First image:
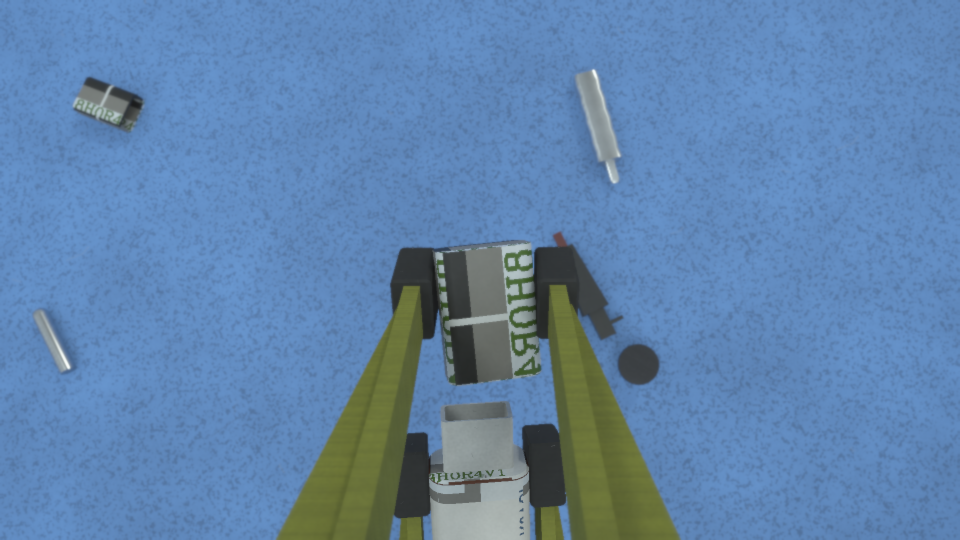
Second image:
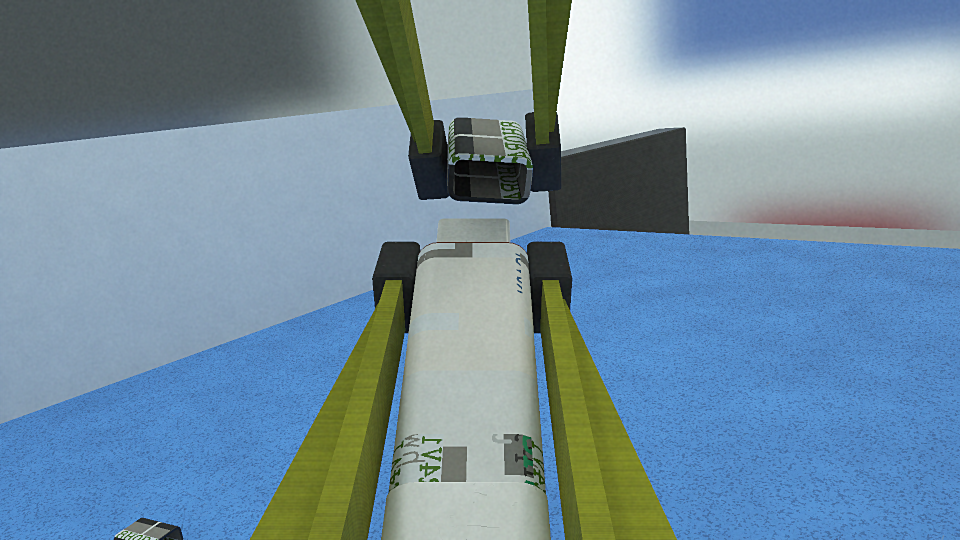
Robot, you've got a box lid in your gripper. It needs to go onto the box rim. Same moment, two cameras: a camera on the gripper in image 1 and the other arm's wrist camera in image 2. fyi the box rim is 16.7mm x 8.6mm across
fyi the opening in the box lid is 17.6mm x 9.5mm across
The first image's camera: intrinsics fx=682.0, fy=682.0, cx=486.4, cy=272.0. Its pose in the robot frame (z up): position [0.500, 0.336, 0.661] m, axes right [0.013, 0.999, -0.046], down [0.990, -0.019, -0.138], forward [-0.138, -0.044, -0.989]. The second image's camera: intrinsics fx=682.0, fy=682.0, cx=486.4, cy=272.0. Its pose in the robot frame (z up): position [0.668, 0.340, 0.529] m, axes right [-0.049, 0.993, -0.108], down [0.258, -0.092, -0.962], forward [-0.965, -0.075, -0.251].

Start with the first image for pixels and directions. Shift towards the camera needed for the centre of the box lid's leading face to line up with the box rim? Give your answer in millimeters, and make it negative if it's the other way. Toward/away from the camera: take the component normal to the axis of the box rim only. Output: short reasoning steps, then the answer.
The first image: leading end at (492, 373), box rim at (475, 411)
The second image: leading end at (489, 179), box rim at (474, 233)
Let g be the gap along the axis, d the offset away from the first image's camera, and s the offset to the right in the first image
s ≈ 4.2 mm
In the first image it looks 8.0 mm out along the axis: 0.88 g + 0.47 d - 0.01 s = 8.0
In the second image it looks 13.2 mm out along the axis: 0.59 g - 0.81 d + 0.08 s = 13.2
Solving: g = 12.7 mm, d = -6.6 mm
=> -6.6

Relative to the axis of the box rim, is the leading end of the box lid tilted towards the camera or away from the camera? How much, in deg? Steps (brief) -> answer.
If it were straight, the box lid would be seen about 65° from end-on
It's seen about 74° from end-on
Its tail end leans 74 - 65 = 9° away from the camera, so its leading end points towards the camera
=> 9 degrees towards

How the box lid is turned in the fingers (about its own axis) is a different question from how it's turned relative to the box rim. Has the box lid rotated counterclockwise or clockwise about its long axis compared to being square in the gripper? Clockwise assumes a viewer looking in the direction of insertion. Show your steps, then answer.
Across its leading end, its midline runs from (446, 379) to (538, 367)
Square in the fingers, that would run from (446, 377) to (539, 369)
So it's rolled about 10° counterclockwise
=> counterclockwise

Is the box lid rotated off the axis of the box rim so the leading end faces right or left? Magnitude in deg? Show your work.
Leading end at (492, 373)
20 mm back along its center line: (484, 284)
If it were straight, that would be at (490, 287)
The difference has a component of 5.3 px left
At about 4.65 px/mm, that's 5.3 / 4.65 = 1.1 mm
Its tail end leans asin(1.1 / 20) = 3° that way, so its leading end points right
=> 3 degrees right

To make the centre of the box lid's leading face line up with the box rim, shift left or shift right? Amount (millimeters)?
4.2 mm left

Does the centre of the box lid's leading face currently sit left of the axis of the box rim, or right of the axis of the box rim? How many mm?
4.2 mm right

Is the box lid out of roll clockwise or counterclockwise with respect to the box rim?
counterclockwise
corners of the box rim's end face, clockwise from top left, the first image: (440, 405), (509, 400), (513, 417), (440, 422)
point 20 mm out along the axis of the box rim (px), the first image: (472, 332)
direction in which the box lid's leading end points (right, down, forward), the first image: [0.09, 0.99, 0.13]
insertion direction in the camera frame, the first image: [0.03, 0.96, 0.28]
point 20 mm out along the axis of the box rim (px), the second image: (475, 188)
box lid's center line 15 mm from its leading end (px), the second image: (487, 157)
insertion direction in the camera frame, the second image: [0.00, 0.63, -0.77]
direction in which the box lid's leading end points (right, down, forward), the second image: [0.05, 0.50, -0.86]
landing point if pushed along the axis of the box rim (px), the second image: (490, 209)
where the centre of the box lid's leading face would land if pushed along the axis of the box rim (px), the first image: (494, 424)
